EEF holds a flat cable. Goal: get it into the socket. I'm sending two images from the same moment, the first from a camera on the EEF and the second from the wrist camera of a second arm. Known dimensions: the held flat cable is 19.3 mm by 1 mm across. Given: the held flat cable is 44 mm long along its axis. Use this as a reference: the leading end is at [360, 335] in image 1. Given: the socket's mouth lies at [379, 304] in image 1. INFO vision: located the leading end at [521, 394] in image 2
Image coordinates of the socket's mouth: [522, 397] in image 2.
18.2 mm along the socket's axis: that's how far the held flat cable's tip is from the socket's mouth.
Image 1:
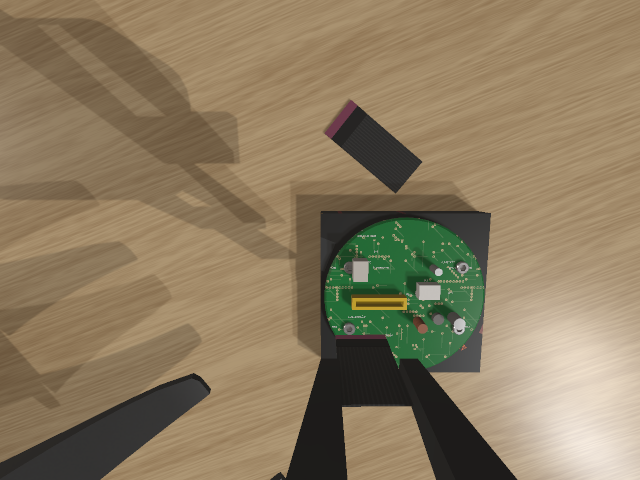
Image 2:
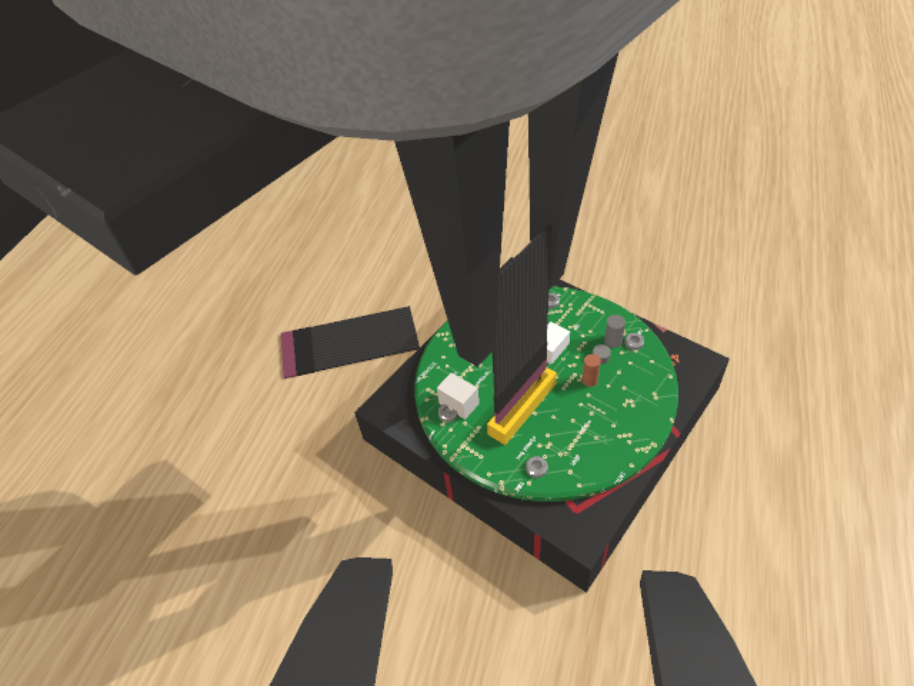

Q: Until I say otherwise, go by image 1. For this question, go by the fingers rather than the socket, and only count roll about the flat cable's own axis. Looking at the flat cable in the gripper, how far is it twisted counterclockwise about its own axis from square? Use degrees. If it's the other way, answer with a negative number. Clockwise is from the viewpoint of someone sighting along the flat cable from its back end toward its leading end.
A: 0
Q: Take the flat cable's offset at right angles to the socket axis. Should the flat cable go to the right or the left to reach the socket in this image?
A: The right
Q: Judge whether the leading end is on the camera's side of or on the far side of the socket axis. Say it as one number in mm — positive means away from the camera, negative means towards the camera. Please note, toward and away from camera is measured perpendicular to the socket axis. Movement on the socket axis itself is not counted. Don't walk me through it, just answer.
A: 3
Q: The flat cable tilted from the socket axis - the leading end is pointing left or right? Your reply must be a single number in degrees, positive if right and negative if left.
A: 0
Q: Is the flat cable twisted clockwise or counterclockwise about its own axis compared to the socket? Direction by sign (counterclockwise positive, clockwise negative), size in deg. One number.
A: 0
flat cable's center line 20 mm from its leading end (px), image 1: [366, 361]
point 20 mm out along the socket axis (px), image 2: [522, 349]
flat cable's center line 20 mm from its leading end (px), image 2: [521, 338]
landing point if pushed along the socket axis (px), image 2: [521, 437]
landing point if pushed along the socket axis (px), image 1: [356, 318]
